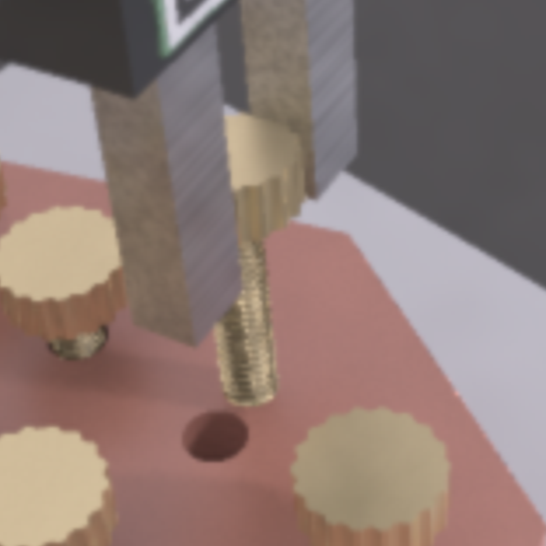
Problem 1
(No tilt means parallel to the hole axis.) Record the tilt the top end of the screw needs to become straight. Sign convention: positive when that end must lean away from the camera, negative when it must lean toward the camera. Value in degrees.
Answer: -9.2°
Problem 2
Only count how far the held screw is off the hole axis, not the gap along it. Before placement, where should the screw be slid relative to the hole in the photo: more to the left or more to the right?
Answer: It should be slid more to the left.
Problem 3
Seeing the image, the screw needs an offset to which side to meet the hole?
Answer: The left
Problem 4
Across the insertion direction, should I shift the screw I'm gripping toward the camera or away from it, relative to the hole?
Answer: I should shift it toward the camera.
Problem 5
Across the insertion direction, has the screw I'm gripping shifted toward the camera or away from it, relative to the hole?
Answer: It has shifted away from the camera.
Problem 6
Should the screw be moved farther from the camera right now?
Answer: No
